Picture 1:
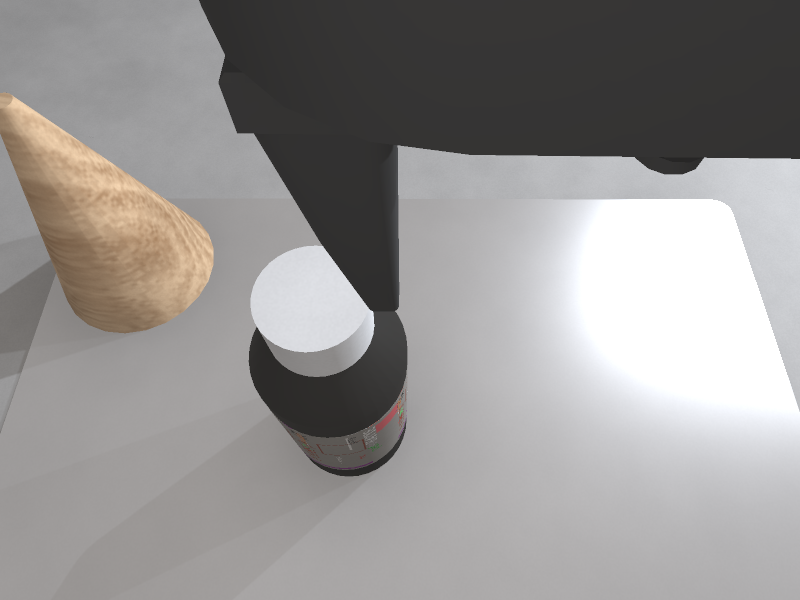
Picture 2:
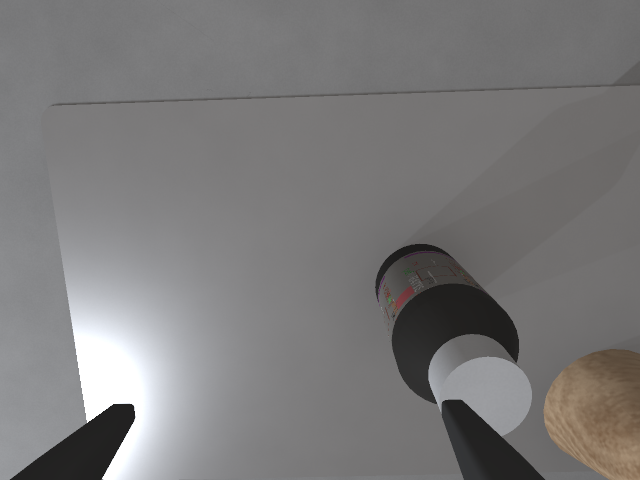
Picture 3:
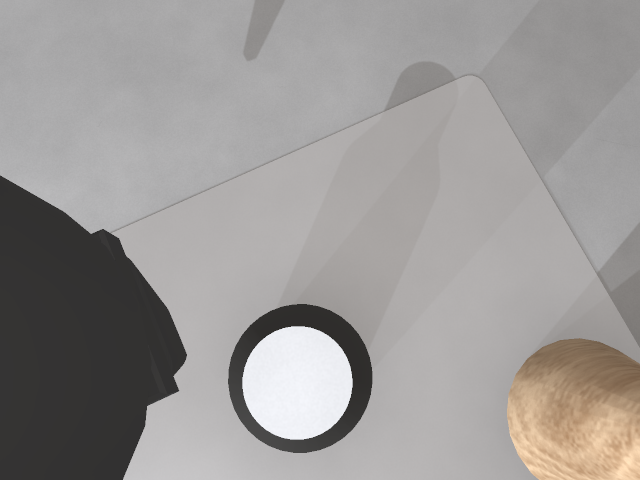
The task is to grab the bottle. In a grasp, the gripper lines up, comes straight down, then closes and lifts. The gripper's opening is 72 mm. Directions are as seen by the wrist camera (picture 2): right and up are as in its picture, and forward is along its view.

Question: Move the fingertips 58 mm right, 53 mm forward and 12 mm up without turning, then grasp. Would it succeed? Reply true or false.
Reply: false

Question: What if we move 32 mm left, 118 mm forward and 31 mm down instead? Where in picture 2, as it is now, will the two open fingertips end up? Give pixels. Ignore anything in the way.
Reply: [162, 390] and [313, 388]

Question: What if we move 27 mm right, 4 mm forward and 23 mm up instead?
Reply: [253, 310] and [550, 306]

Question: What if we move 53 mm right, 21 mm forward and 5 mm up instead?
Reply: [354, 365] and [615, 362]

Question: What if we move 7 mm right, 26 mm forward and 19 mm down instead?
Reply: [193, 447] and [444, 444]

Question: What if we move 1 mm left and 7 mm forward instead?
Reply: [141, 401] and [429, 398]

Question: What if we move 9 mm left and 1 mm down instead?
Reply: [97, 415] and [404, 411]

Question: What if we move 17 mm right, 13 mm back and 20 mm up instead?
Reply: [194, 338] and [539, 334]
